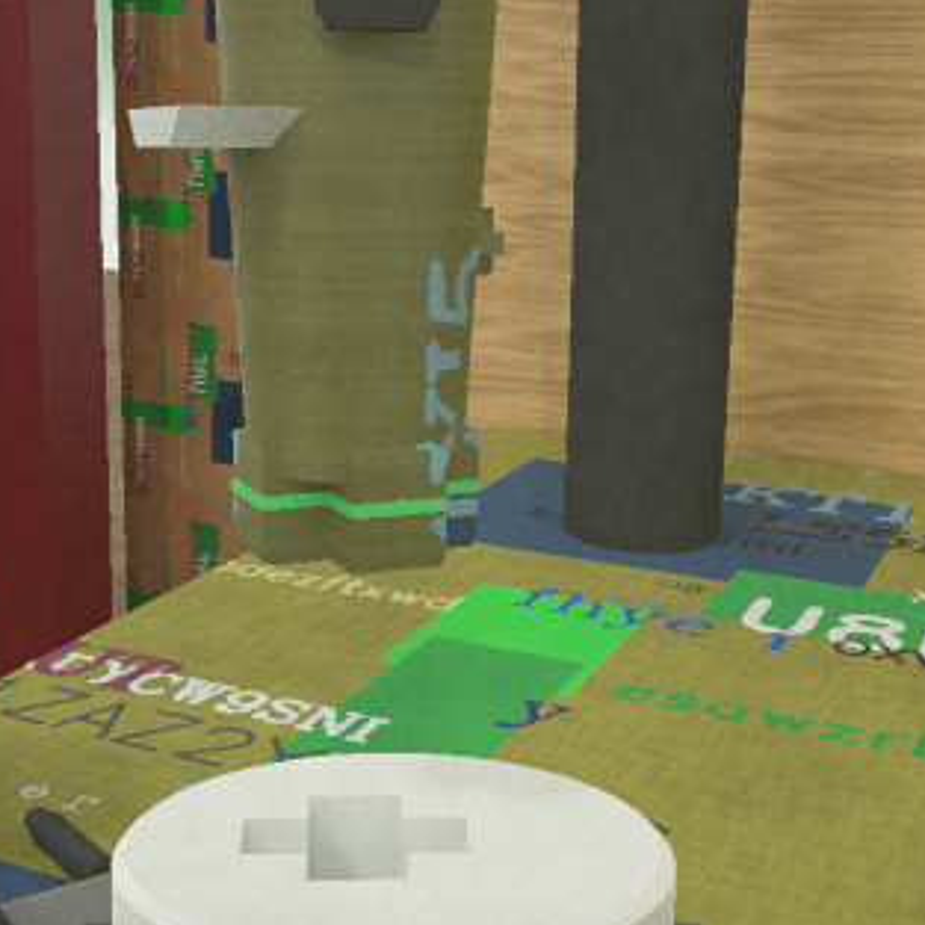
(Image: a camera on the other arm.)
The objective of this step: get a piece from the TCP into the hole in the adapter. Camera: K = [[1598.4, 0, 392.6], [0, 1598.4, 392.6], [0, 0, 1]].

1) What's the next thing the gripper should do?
Tilt the piece's tail end 3° away from the camera, pivoting on its tip. Turn it 21° clockwise, as seen from its tail end. Shift the piece 4.0 mm towards the camera. Then slide it straight in.
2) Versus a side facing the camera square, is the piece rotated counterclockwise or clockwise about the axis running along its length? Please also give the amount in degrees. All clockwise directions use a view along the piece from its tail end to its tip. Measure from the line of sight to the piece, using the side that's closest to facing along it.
counterclockwise, 22°
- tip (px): (355, 545)
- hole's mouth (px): (356, 834)
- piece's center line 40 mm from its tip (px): (356, 112)
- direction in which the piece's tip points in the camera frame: [-0.01, 0.99, 0.15]
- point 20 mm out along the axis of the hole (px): (356, 623)
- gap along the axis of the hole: 26.5 mm
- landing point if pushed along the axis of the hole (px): (355, 819)
